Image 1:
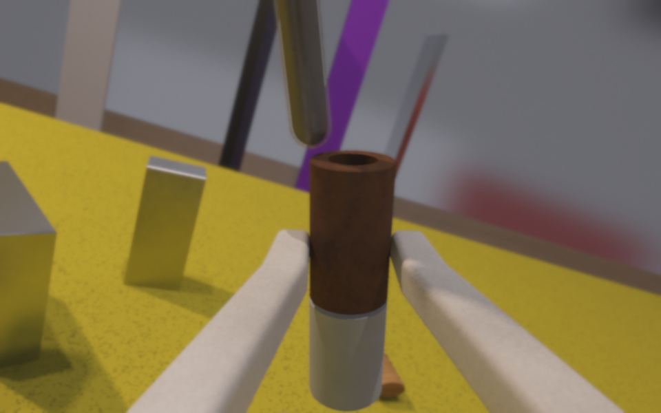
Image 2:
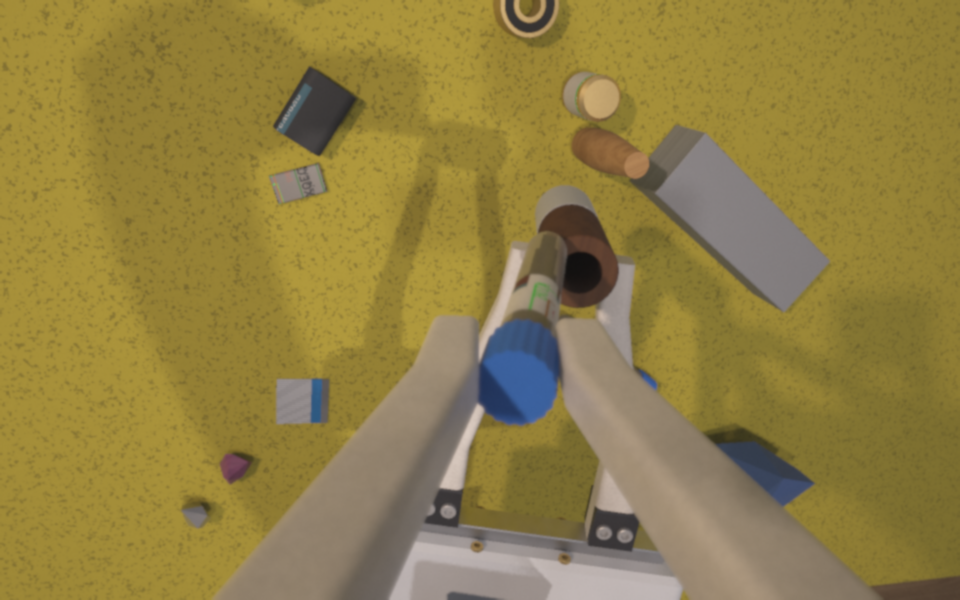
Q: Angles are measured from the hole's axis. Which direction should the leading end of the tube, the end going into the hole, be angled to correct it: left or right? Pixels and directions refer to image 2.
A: left
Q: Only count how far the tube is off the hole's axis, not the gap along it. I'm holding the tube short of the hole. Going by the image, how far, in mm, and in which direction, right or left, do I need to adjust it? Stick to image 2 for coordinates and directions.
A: 8 mm, right
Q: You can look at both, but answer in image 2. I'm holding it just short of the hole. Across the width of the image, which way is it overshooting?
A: To the left.
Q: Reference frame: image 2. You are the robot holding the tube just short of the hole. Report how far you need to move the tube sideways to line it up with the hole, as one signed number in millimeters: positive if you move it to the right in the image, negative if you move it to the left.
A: +8 mm
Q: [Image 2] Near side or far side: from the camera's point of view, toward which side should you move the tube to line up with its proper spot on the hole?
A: Far side
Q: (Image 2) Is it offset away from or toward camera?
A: Toward
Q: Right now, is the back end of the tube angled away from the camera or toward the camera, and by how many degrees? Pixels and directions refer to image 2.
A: Toward the camera, 2.0 degrees
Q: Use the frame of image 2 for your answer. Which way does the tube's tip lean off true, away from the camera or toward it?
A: Away
